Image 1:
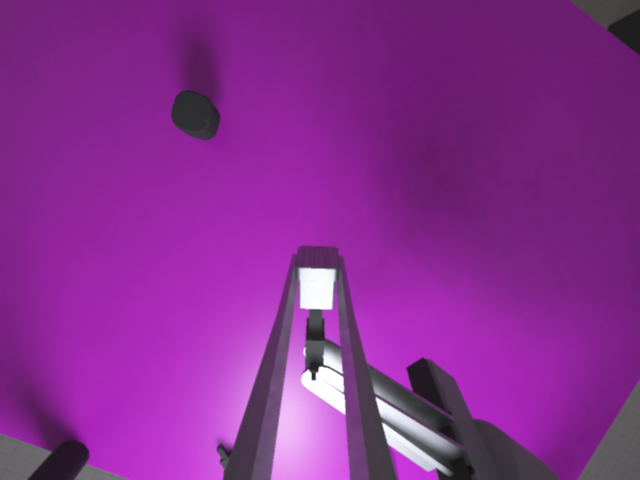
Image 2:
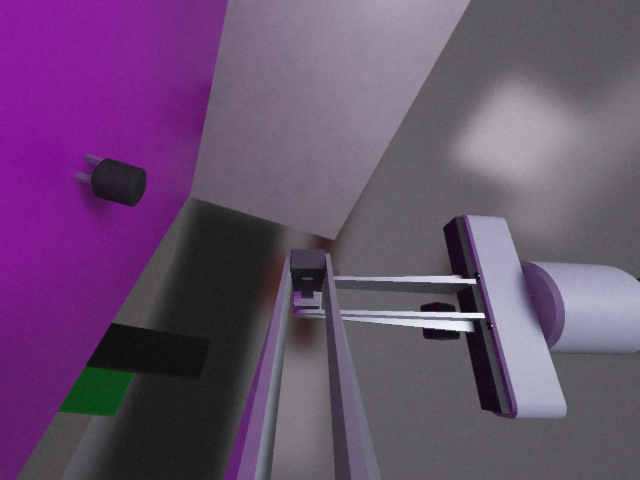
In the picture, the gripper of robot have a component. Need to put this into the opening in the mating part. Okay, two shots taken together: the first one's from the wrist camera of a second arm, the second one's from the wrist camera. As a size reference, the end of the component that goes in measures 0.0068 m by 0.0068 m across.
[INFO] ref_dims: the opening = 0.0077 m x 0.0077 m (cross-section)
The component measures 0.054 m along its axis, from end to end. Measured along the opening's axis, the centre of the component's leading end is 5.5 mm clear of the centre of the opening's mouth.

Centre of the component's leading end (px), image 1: (316, 305)
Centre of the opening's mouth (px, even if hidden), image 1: (316, 297)
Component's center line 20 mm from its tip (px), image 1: (315, 334)
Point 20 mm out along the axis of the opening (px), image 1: (315, 326)
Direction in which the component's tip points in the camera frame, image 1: [0.02, -0.90, -0.44]
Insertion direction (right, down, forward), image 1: [0.02, -0.89, -0.45]
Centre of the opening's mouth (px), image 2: (307, 292)
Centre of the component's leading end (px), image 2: (307, 290)
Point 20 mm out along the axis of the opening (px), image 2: (307, 283)
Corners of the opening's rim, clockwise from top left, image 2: (301, 286), (313, 286), (313, 298), (301, 298)
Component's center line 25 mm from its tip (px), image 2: (307, 278)
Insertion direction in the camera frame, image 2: [-0.03, 0.45, 0.89]
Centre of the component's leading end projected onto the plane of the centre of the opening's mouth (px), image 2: (307, 292)
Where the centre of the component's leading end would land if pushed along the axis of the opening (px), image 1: (316, 297)
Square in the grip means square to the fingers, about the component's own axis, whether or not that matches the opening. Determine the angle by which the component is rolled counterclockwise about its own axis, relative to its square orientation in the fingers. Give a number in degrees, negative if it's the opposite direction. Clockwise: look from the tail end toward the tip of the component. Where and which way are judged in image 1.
0
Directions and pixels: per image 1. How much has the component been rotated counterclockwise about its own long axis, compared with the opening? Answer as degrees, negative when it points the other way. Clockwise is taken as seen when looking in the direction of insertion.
0
